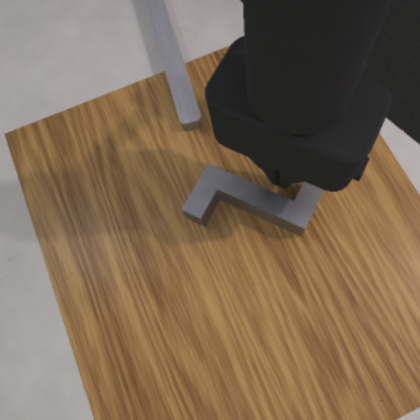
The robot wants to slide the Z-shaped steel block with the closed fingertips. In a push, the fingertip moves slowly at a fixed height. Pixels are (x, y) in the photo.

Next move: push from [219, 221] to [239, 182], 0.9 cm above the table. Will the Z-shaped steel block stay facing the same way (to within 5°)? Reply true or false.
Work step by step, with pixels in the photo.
In the photo, it goes mostly up.
The center of mass is at [255, 200].
The push's line passes left of the center of mass.
Pushing up, left of the center of mass, turns it clockwise.
Answer: false
